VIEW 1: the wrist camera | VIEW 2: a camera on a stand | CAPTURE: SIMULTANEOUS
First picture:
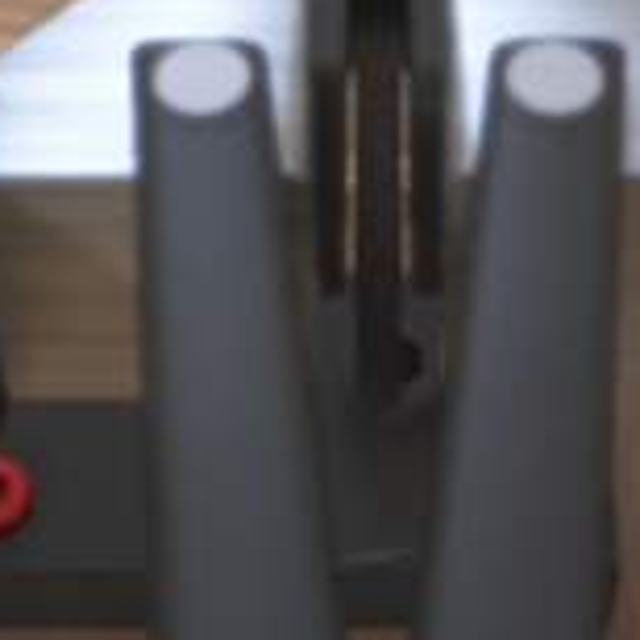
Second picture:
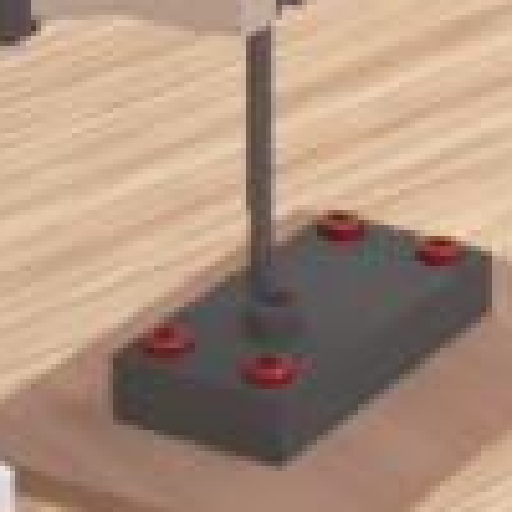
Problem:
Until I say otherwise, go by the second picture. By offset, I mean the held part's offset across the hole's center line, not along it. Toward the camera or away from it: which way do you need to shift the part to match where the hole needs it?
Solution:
Toward

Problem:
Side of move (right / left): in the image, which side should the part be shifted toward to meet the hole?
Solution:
Right
